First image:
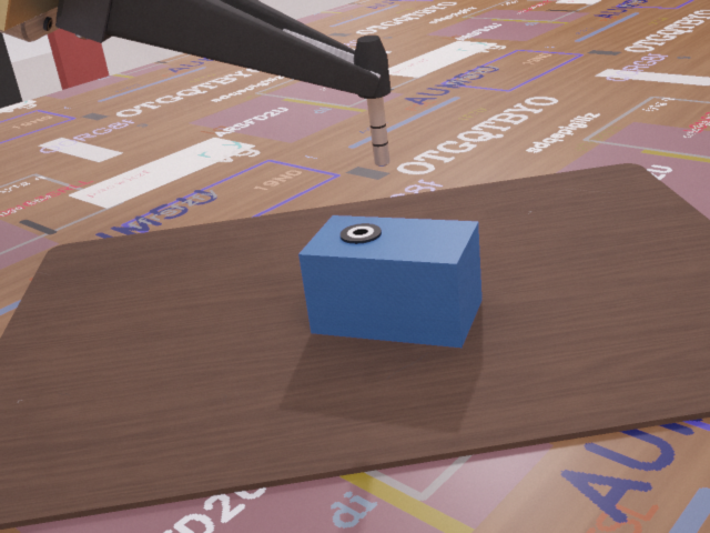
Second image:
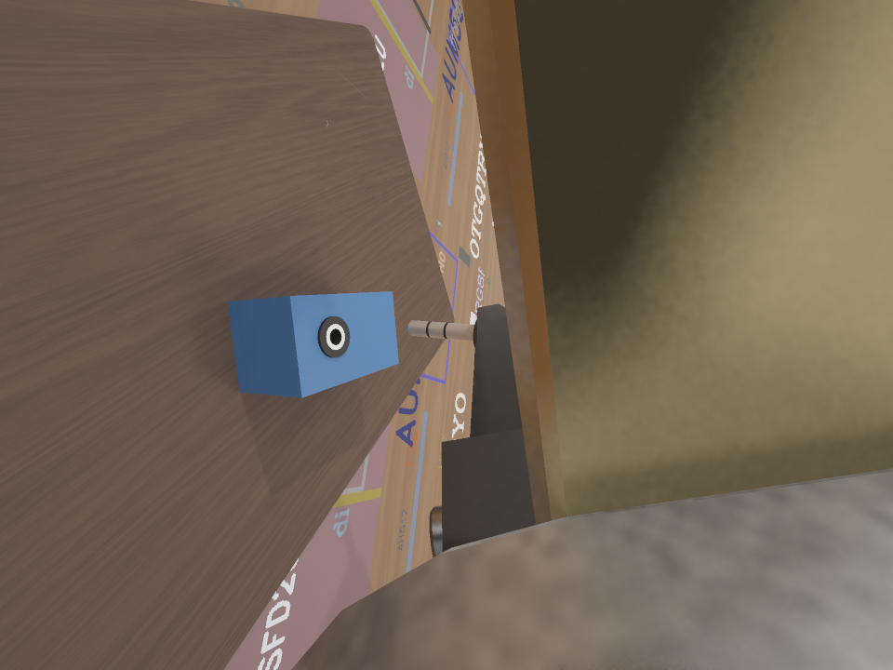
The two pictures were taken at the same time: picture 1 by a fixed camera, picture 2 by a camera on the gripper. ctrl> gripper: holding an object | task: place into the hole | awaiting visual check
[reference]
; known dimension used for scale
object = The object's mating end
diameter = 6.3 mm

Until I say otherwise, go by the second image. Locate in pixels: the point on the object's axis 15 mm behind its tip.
(443, 330)
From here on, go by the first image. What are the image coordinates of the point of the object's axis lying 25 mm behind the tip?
(375, 105)
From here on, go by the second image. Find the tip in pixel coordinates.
(410, 327)
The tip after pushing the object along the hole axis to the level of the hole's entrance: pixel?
(354, 329)
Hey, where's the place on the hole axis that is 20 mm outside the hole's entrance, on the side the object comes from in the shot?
(373, 336)
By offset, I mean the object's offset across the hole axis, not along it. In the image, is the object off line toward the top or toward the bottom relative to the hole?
Toward the top
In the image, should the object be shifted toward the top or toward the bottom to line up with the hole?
Toward the bottom
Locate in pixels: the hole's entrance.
(335, 336)
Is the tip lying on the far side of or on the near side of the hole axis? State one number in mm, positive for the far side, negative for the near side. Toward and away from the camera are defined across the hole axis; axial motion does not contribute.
+12
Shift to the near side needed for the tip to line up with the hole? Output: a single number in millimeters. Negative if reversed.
+12
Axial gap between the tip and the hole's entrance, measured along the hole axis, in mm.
30 mm
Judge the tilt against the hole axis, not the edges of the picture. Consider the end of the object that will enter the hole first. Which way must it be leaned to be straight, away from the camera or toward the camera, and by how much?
Away from the camera, 2°
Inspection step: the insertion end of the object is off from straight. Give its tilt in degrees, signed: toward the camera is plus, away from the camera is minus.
2°
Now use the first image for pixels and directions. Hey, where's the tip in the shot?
(382, 164)
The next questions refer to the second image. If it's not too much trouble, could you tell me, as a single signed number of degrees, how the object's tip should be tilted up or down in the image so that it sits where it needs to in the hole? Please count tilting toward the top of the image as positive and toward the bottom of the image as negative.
-5°
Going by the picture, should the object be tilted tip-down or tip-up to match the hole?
tip-down
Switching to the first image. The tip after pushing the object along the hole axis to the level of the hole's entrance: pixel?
(389, 231)
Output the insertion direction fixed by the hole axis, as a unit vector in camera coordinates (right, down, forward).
[0.11, 0.89, 0.45]
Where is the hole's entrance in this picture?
(360, 232)
